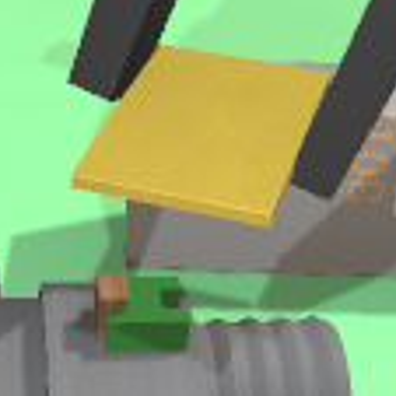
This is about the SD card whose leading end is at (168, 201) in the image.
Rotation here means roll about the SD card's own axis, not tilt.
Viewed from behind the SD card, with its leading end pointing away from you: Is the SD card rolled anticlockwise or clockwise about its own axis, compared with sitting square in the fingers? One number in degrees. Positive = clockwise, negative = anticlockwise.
16
